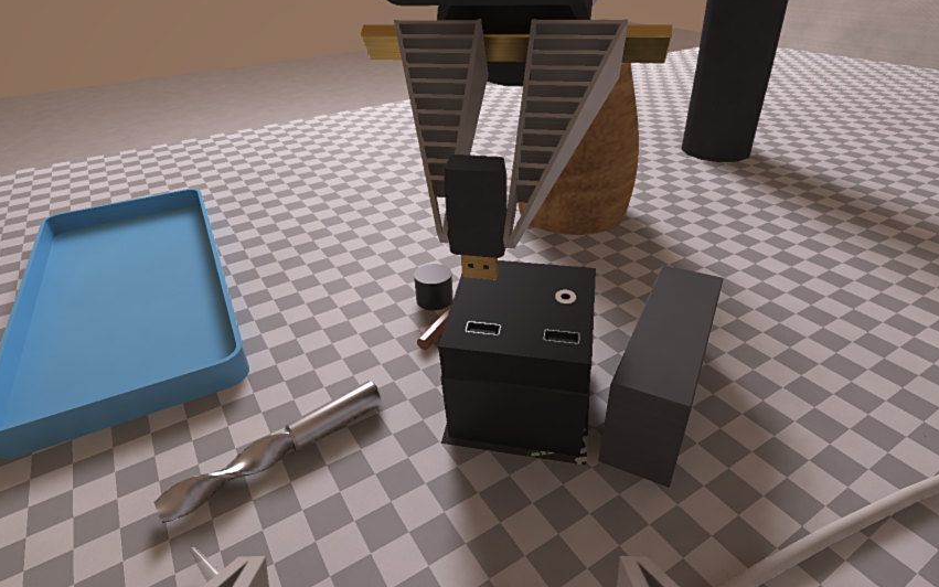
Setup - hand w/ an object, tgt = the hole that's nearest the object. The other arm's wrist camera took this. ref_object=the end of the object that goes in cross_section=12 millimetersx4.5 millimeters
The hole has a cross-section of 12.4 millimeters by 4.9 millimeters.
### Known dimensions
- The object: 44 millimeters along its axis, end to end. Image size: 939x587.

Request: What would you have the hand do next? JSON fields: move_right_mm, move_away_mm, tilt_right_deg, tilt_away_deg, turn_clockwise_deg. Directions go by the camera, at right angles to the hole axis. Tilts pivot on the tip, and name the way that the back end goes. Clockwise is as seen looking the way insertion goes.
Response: {"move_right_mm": 0.0, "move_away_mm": 0.2, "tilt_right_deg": 0, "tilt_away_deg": 0, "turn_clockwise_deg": 0}
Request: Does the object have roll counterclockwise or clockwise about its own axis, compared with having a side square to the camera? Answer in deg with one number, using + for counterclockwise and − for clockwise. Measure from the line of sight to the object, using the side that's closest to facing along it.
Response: -12
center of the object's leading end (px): (480, 275)
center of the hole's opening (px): (483, 328)
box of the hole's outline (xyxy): [465, 321, 500, 334]
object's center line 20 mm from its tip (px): (477, 228)
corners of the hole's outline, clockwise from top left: (468, 321), (500, 325), (498, 334), (465, 331)
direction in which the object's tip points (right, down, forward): [0.06, 0.75, 0.65]
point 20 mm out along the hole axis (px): (481, 289)
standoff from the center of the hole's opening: 27 mm
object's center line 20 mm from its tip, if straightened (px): (477, 228)
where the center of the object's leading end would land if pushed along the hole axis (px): (483, 328)
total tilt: 0°
